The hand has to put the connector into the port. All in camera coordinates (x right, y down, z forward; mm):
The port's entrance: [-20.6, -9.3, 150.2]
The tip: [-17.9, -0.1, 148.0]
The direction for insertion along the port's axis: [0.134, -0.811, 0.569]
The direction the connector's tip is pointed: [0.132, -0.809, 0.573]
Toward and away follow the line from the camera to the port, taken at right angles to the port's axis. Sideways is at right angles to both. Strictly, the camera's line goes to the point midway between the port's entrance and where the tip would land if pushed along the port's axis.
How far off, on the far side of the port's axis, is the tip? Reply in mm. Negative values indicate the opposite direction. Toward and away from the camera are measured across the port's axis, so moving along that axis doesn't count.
2.4
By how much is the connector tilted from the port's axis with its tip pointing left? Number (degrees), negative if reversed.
0
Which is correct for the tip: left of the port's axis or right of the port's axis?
right
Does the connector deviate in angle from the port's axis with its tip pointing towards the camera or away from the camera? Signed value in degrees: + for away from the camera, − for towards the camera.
0
